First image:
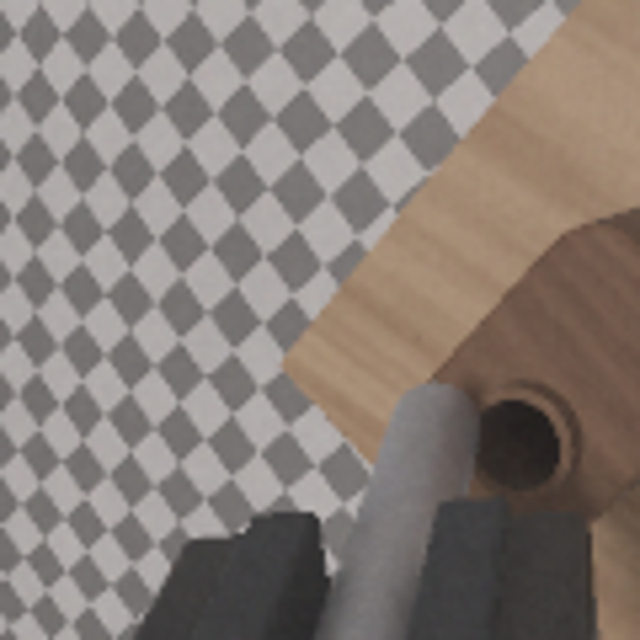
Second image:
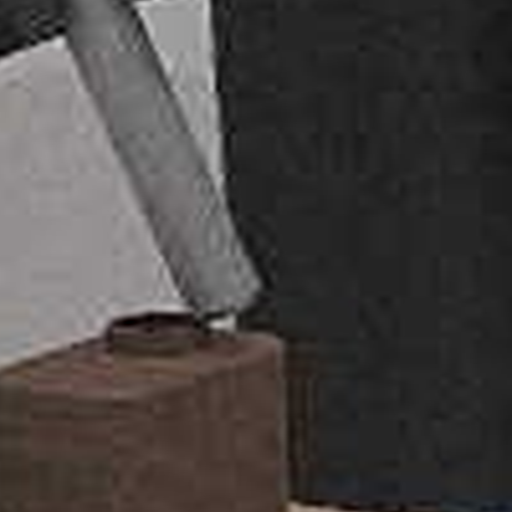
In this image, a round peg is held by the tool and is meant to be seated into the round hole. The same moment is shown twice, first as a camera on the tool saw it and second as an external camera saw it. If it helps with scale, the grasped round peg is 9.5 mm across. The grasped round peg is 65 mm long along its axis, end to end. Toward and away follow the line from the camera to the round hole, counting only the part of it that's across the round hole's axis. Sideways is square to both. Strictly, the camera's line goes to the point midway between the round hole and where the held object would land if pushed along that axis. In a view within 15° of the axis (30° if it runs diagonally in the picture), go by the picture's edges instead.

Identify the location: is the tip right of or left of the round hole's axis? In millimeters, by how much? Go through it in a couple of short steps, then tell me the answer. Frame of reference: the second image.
Tip at (229, 312), round hole at (157, 323)
Gap along the axis ≈ 1.4 mm
Pushed straight in, it lands at (229, 322)
Its miss has a component of 72.5 px right
Scale that way ≈ 8.14 px/mm
Offset = 72.5 / 8.14 = 8.9 mm
Answer: right, 8.9 mm
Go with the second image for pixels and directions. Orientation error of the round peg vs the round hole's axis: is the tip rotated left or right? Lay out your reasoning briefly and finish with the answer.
Tip at (229, 312)
30 mm back along its center line: (130, 89)
If it were straight, that would be at (220, 72)
The difference has a component of 91.5 px left
At about 8.32 px/mm, that's 91.5 / 8.32 = 11.0 mm
Its rear end leans asin(11.0 / 30) = 22° that way, so its tip points right
Answer: right
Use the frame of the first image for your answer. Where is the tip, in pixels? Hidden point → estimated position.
(437, 419)
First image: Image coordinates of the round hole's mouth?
(516, 445)
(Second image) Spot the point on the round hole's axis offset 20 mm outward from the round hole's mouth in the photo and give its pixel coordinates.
(150, 164)
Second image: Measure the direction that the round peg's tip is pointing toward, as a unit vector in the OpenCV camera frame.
[0.36, 0.89, 0.27]
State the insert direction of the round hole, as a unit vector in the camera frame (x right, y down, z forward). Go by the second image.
[-0.01, 0.97, 0.25]
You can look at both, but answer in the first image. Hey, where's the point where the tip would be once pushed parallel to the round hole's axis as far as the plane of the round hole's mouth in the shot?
(443, 416)
